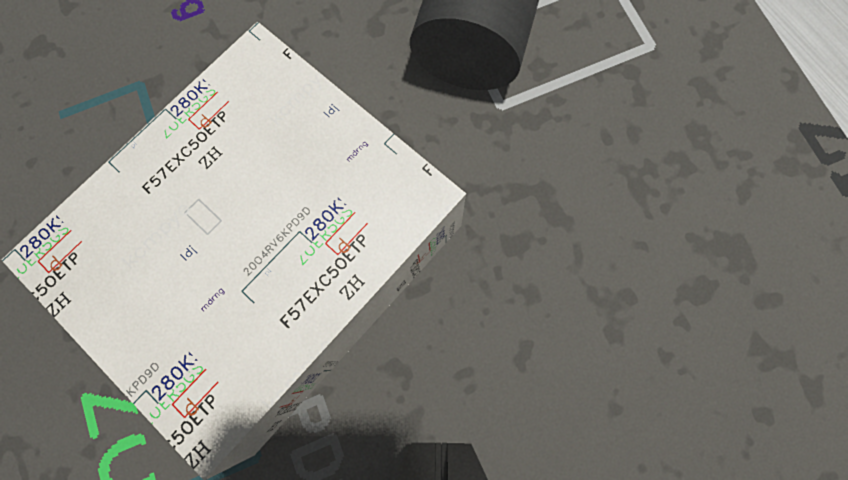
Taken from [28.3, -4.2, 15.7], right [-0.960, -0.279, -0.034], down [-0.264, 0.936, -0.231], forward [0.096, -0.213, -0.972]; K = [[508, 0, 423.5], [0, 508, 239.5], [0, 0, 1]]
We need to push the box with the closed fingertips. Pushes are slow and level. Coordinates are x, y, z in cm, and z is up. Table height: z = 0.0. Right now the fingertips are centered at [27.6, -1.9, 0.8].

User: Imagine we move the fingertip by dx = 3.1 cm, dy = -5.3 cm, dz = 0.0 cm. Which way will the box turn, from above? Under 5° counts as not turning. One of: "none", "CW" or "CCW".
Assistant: CCW

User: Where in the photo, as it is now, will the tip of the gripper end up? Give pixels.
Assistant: [388, 240]

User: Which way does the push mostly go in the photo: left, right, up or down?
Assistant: up

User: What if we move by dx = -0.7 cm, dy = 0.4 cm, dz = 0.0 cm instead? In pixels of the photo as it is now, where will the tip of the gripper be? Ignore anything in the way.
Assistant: [460, 473]
